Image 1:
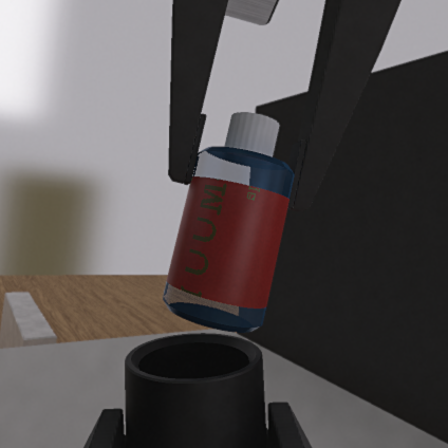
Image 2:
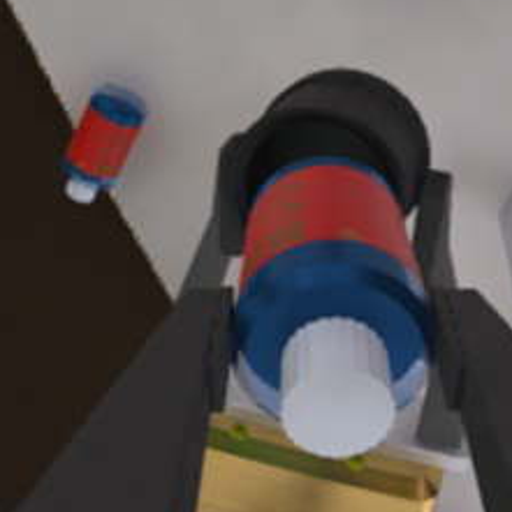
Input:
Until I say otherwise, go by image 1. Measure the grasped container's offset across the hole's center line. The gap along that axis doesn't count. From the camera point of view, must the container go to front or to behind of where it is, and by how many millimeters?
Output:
To behind, 1 mm
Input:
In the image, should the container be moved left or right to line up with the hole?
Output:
Left
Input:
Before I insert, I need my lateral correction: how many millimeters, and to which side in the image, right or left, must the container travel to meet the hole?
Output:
5 mm, left
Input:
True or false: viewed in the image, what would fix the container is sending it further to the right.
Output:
False
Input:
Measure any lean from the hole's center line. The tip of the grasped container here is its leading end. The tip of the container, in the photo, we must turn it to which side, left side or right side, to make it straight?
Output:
right
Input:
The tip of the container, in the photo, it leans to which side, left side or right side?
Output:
left
